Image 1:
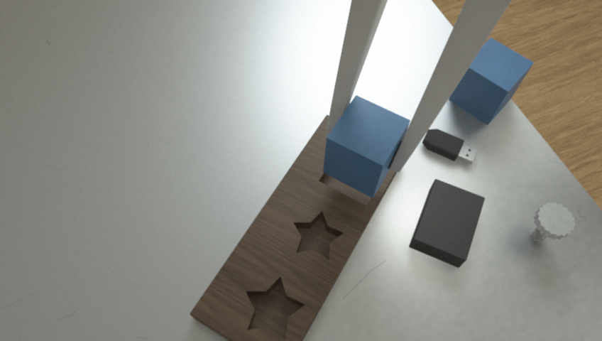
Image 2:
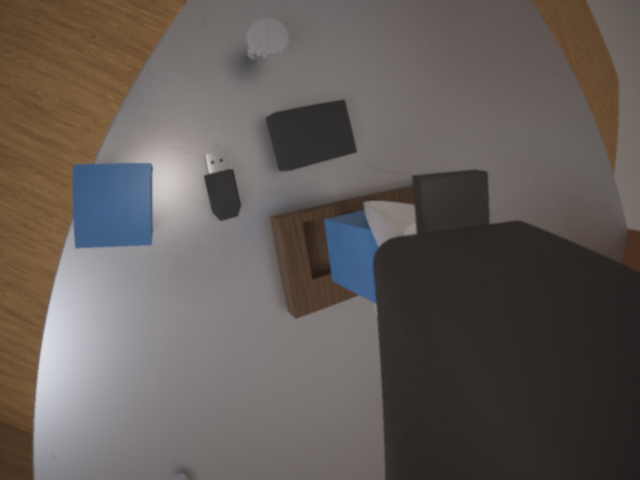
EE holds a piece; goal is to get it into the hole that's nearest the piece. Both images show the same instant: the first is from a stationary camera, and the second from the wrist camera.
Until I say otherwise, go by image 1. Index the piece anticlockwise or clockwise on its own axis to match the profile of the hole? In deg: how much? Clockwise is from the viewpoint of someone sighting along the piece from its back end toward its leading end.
Anticlockwise, 1°
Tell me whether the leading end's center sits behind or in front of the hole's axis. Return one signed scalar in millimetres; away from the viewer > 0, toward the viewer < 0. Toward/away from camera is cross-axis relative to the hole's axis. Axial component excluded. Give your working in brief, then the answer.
Image 1: leading end at (360,164), hole at (354,172)
Image 2: leading end at (355,243), hole at (333,244)
Let g be the gap along the axis, d the offset away from image 1's camera, and s the offset to the right in image 1
s ≈ 2.6 mm
In image 1 it looks 6.5 mm out along the axis: 0.49 g + 0.87 d - 0.01 s = 6.5
In image 2 it looks 12.2 mm out along the axis: 0.53 g - 0.58 d - 0.62 s = 12.2
Solving: g = 21.2 mm, d = -4.4 mm
=> -4.4
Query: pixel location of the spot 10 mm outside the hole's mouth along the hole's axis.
(356,165)
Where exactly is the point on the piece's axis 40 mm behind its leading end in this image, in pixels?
(368,131)
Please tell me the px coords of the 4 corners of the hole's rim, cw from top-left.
(343,141), (390,164), (366,205), (318,180)
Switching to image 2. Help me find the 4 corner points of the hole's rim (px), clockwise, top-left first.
(302,222), (354,210), (360,263), (311,279)
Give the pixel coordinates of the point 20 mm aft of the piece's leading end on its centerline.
(374,249)
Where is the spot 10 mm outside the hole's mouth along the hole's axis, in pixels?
(341,247)
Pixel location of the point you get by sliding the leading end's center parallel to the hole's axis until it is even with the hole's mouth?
(337,237)
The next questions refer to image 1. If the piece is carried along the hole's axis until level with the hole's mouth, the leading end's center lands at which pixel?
(357,178)
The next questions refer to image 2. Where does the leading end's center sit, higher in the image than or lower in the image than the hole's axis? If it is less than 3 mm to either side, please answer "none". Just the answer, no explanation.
Higher
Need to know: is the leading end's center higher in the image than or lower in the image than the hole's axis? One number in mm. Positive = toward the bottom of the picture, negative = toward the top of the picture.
-5.1
